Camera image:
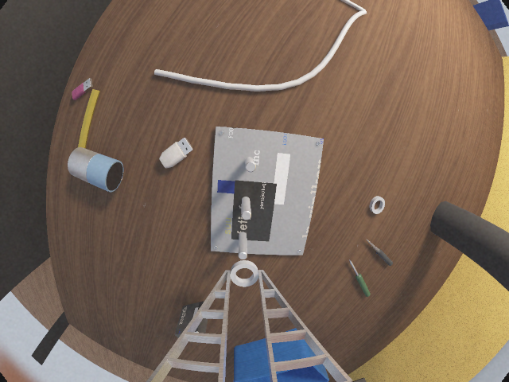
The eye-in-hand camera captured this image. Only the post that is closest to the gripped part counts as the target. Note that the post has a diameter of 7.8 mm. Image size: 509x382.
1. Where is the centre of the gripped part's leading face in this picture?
(244, 271)

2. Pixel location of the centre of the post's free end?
(242, 256)

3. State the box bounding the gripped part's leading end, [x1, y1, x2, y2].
[230, 260, 257, 282]

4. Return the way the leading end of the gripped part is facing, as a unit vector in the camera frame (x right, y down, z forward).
[-0.08, -0.15, 0.99]

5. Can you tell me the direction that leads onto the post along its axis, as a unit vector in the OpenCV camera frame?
[-0.05, -0.26, 0.96]

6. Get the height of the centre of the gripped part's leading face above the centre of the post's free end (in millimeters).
20.9 mm

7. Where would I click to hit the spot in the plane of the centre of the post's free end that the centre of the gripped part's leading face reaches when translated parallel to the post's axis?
(244, 256)

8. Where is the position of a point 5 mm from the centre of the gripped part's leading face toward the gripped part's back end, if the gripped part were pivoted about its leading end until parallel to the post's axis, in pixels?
(244, 276)

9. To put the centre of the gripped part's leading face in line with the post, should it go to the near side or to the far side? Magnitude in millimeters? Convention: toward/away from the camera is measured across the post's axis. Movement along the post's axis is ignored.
near side, 0.1 mm

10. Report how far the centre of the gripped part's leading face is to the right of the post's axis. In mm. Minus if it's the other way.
1.0
